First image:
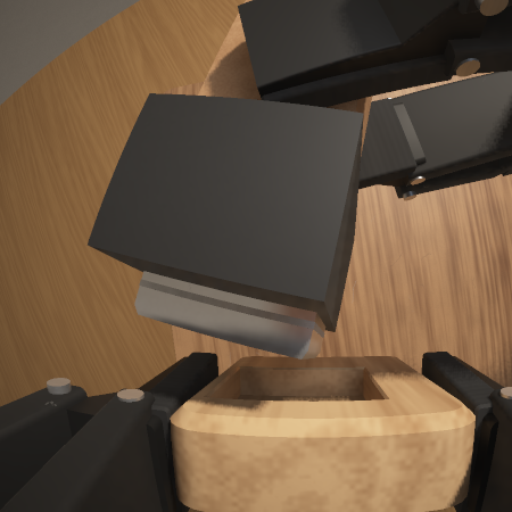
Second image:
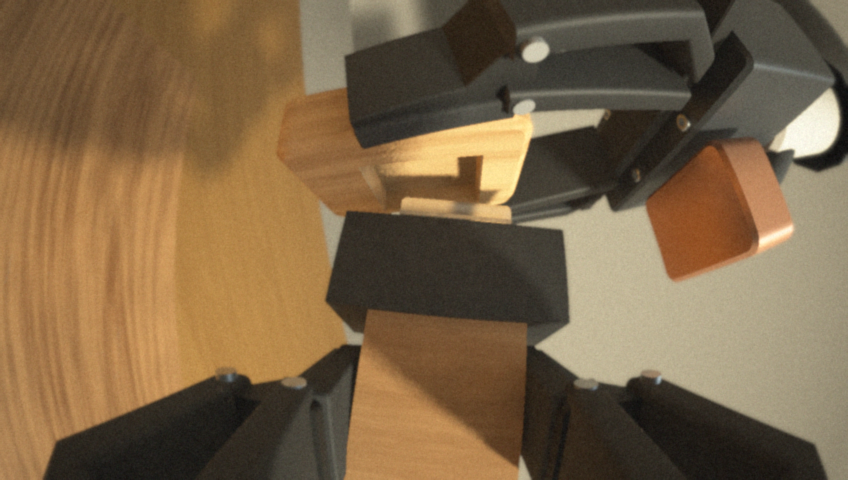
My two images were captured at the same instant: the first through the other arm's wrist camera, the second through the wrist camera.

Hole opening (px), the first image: (299, 381)
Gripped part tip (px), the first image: (237, 341)
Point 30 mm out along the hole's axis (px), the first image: (299, 237)
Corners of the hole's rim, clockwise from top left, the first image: (206, 396), (240, 366), (363, 367), (386, 398)
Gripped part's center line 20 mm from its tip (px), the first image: (262, 242)
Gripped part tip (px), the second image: (453, 227)
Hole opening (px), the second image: (426, 187)
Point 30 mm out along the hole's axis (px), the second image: (431, 291)
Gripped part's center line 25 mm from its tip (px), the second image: (447, 304)
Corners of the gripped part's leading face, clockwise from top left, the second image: (405, 197), (507, 206), (491, 251), (410, 244)
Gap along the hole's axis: 9.1 mm
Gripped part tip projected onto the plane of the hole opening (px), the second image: (451, 200)
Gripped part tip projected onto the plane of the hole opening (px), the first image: (238, 387)

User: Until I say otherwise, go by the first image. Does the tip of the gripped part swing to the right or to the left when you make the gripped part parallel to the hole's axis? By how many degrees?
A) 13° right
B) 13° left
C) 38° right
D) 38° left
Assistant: A

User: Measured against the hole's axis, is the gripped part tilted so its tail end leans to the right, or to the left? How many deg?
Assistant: Right, 13°

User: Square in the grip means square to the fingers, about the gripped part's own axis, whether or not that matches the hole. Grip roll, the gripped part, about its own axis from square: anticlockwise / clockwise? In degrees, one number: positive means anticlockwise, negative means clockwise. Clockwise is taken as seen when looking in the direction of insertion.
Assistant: 0

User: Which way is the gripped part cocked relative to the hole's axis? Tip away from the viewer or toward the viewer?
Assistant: Toward

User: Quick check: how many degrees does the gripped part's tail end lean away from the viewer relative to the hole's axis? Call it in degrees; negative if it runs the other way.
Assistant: 6

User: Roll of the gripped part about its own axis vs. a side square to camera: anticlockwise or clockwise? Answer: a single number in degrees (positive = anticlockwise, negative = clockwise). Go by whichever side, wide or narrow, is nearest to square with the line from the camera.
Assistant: -16

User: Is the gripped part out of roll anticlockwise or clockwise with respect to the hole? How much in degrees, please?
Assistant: Clockwise, 5°

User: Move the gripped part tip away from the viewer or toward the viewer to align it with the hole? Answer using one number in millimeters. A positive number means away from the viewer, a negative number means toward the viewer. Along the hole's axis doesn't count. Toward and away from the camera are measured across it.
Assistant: 5.5

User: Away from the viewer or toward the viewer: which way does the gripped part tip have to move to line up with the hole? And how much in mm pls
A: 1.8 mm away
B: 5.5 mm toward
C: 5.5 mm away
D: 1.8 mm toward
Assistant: C

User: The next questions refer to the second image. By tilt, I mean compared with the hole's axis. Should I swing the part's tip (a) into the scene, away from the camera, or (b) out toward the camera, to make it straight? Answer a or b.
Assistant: b

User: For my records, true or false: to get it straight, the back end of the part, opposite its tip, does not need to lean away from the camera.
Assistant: False
